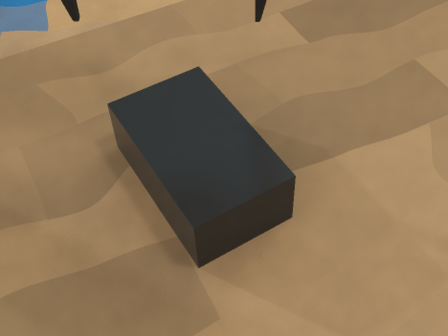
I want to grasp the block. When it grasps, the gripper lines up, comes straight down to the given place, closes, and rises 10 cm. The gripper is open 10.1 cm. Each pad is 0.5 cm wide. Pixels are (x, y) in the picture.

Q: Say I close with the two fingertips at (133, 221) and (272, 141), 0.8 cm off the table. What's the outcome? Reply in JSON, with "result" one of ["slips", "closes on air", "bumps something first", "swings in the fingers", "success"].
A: {"result": "success"}
